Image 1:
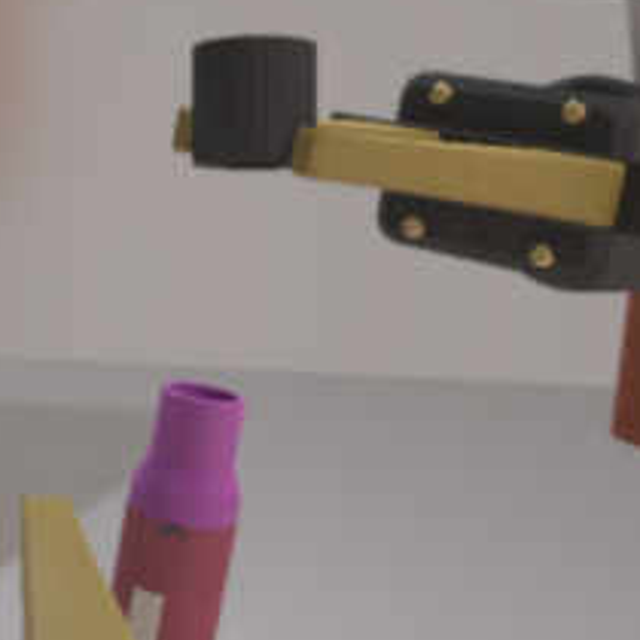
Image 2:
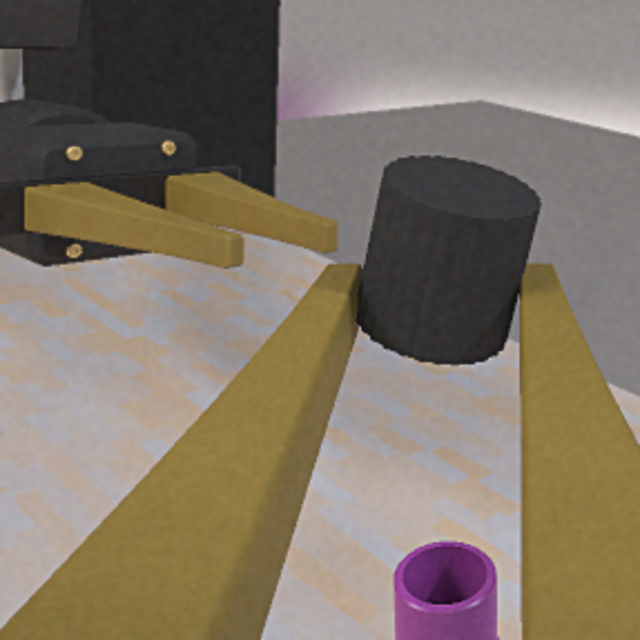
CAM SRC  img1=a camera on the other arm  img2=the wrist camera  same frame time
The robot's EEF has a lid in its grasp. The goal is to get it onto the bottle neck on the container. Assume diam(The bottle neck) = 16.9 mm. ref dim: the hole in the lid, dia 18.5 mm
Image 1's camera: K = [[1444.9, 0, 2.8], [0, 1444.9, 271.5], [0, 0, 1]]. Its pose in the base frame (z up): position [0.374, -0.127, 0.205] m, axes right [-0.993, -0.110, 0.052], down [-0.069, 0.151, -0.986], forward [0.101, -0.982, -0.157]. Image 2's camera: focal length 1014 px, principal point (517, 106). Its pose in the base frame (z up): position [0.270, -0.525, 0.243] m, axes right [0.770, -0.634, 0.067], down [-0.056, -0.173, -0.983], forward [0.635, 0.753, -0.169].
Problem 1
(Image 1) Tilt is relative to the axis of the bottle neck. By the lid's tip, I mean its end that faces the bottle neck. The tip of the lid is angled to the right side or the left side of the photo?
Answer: It is angled to the right side.

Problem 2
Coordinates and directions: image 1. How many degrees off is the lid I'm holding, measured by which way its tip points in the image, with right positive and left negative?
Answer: 10.1°

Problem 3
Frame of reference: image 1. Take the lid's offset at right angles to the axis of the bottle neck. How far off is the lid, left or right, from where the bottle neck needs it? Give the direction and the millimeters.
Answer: 1.4 mm right

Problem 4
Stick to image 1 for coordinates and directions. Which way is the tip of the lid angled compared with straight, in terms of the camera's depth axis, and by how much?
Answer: Toward the camera, 8.0°

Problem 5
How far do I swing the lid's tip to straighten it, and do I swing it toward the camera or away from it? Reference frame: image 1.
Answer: 8.0°, away from the camera
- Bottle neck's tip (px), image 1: (204, 392)
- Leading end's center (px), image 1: (254, 164)
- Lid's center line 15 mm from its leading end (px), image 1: (254, 86)
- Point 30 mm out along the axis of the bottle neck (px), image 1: (232, 242)
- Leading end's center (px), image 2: (431, 323)
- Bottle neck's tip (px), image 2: (445, 574)
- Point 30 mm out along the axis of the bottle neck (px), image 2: (441, 411)
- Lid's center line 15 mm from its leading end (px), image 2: (451, 234)
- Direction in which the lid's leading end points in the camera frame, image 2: [-0.22, 0.94, 0.26]
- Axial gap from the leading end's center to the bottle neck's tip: 45.5 mm
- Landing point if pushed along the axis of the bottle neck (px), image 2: (437, 577)
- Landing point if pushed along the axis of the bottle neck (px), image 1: (211, 393)
